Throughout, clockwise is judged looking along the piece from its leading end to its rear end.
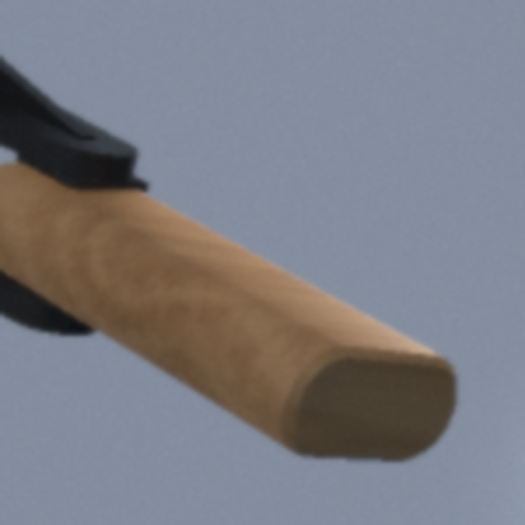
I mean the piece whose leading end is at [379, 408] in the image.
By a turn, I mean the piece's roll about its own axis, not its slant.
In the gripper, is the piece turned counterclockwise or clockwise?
Clockwise
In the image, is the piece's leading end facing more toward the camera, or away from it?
Toward
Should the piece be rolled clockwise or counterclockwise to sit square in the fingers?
Counterclockwise
